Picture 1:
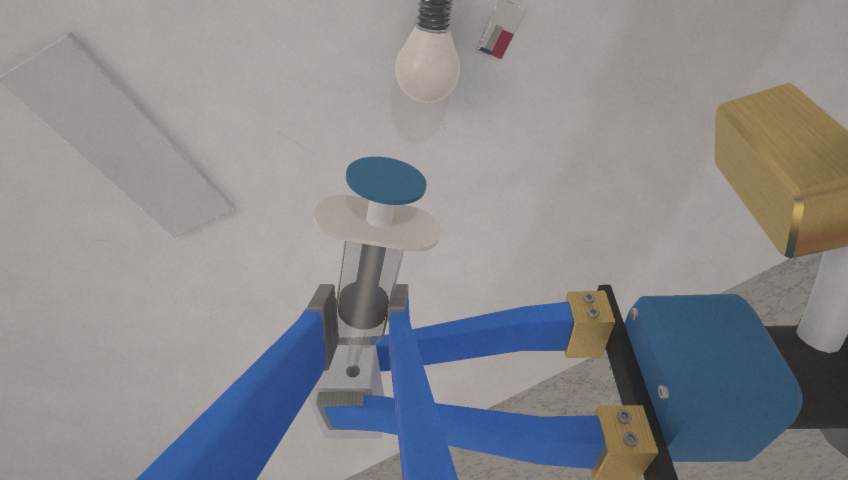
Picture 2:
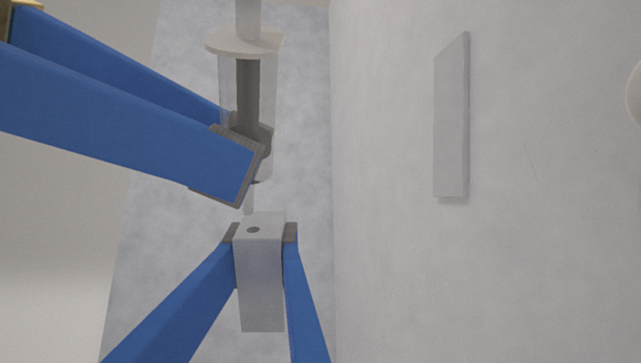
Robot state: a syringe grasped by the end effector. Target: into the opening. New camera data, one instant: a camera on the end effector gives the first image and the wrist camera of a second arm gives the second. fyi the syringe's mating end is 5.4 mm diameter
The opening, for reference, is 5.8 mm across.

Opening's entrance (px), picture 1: (353, 371)
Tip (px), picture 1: (352, 362)
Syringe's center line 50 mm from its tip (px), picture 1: (370, 267)
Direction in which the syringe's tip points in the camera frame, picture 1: [-0.21, 0.77, 0.60]
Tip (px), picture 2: (247, 212)
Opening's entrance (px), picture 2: (253, 229)
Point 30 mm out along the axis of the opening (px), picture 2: (247, 162)
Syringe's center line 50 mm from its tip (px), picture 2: (248, 97)
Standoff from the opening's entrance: 0.0089 m
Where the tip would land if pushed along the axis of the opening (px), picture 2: (249, 231)
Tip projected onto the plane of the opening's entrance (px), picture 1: (355, 374)

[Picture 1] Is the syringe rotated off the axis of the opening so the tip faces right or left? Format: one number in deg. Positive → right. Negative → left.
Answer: -14.5

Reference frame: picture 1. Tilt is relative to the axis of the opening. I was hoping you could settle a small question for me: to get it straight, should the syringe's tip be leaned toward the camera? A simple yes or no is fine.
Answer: No

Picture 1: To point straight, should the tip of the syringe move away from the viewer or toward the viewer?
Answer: away

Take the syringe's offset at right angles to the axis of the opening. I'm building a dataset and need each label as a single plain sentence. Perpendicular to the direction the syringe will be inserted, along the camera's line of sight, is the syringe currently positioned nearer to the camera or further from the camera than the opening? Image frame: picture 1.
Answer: It is positioned nearer to the camera.

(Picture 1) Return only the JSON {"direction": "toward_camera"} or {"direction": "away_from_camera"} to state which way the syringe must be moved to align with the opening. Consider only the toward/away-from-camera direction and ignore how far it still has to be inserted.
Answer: {"direction": "away_from_camera"}
